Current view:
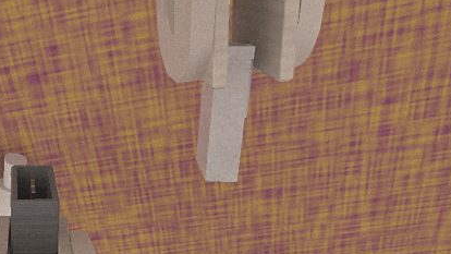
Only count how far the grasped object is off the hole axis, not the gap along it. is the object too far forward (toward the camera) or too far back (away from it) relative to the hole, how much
too far back, 8 mm
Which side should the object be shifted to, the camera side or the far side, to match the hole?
The camera side, 8 mm.
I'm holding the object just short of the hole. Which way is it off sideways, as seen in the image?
Right.
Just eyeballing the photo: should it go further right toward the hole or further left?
It should go further left.
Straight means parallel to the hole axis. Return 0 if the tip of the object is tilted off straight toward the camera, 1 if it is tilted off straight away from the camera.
0
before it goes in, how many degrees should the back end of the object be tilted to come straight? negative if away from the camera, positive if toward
+6°
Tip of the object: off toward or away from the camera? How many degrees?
Toward, 6°
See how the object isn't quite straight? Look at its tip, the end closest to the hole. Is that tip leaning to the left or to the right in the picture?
Right
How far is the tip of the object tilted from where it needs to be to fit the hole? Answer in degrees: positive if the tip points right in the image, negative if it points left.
+2°
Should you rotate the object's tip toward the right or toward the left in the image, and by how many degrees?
Toward the left, 2°
